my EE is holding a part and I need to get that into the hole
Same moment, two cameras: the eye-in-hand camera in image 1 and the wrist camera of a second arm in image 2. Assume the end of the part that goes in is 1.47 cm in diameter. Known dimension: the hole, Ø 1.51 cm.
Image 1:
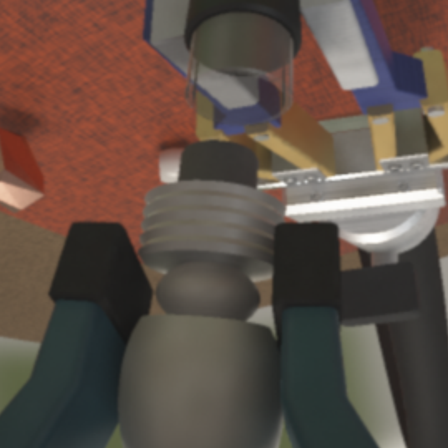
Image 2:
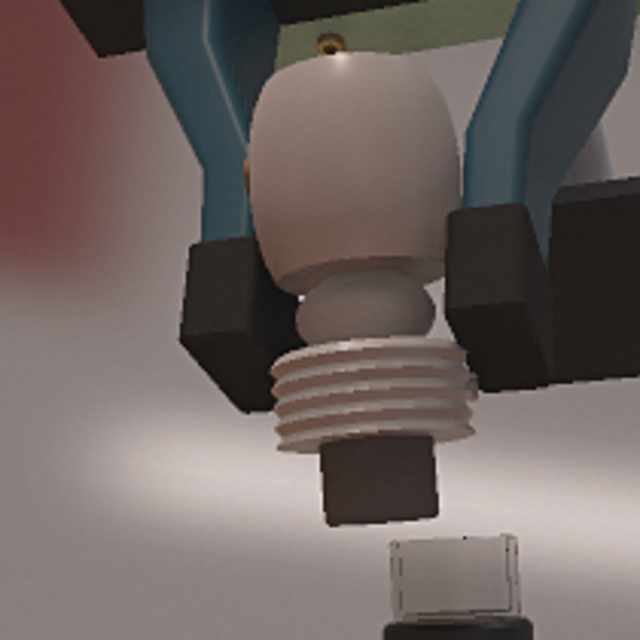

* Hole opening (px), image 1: [238, 100]
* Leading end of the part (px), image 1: [220, 156]
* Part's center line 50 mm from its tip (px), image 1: [199, 434]
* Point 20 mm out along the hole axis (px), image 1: [232, 217]
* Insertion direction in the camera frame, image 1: [0.00, -0.91, 0.42]
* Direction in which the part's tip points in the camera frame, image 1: [0.03, -0.91, 0.42]
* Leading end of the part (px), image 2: [382, 521]
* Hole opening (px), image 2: [452, 538]
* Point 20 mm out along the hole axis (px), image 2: [445, 394]
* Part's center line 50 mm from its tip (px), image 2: [351, 135]
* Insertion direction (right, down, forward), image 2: [0.05, 1.00, -0.03]
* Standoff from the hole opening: 2.4 mm
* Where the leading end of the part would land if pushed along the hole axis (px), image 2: [383, 540]
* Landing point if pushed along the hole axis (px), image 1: [220, 145]

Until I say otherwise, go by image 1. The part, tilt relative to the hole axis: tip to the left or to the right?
Right

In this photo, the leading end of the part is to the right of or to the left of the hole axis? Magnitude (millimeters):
Left, 2.6 mm

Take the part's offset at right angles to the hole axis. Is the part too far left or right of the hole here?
left

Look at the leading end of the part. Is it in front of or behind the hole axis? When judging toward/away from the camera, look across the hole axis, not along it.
Behind

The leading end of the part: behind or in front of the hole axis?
Behind

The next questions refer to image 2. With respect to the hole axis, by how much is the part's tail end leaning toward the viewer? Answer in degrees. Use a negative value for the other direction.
0
